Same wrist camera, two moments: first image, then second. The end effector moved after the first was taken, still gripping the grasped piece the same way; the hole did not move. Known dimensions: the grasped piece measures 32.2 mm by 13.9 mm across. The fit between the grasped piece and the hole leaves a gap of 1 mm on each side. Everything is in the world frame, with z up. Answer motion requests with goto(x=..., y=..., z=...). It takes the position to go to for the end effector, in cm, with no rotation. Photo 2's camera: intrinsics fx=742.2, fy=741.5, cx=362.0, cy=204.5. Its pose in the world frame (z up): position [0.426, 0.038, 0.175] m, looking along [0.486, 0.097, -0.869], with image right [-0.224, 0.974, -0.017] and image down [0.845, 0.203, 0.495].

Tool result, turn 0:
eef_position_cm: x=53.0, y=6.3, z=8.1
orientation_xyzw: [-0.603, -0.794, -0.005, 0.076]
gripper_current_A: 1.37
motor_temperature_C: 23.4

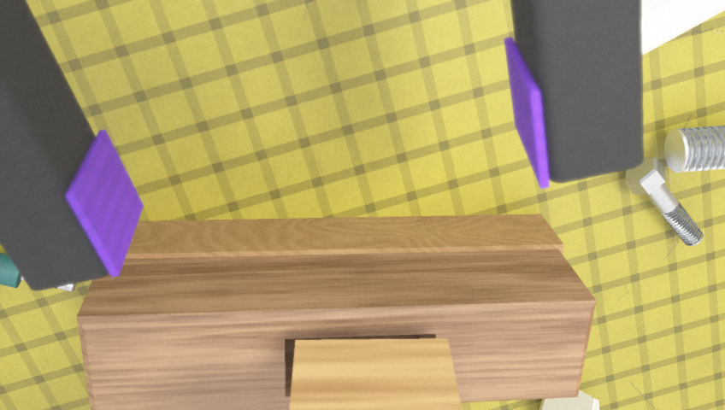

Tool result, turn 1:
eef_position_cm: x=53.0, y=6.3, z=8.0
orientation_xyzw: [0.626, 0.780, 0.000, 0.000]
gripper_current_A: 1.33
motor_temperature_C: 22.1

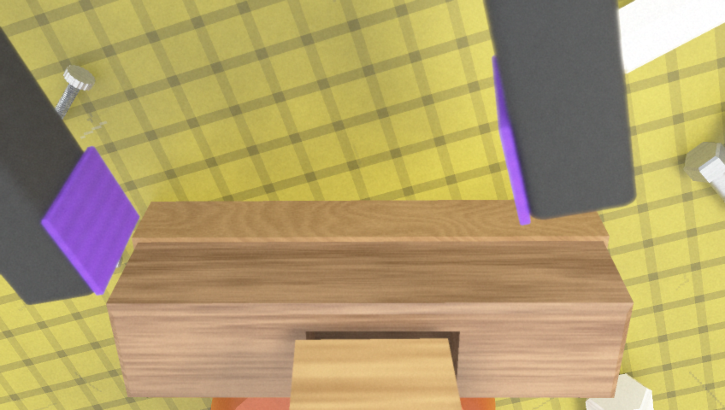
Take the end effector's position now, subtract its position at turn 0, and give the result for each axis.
x=0.0, y=0.0, z=-0.1
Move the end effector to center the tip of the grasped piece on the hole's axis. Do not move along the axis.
goto(x=53.4, y=6.7, z=8.0)
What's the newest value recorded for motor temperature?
22.1 C
